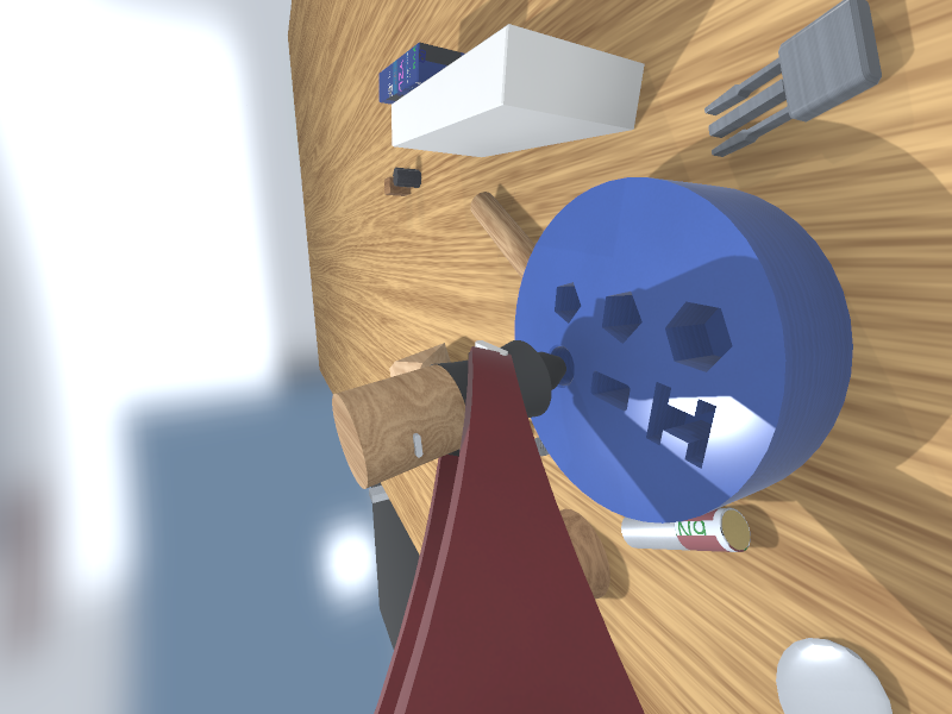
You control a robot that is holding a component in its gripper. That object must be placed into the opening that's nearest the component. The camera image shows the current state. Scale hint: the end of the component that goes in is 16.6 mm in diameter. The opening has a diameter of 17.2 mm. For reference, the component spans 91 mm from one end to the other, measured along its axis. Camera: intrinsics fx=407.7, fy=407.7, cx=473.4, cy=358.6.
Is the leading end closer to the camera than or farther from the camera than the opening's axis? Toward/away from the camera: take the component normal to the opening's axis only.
closer
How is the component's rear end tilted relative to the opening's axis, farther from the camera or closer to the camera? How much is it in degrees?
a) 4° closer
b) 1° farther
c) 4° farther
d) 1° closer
a
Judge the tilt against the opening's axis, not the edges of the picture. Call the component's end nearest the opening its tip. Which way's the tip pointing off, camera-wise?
Away from the camera.
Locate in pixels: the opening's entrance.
[559, 366]
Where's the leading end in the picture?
[558, 366]
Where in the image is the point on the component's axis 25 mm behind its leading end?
[512, 382]
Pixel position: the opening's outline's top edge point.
[556, 346]
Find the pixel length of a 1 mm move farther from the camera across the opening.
1.4
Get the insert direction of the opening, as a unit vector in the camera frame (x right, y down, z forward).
[0.89, -0.11, 0.44]
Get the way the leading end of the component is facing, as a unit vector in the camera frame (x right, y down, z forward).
[0.83, -0.25, 0.50]
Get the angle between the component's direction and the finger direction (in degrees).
58
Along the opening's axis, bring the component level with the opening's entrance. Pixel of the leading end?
[562, 365]
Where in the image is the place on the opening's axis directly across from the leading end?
[556, 366]
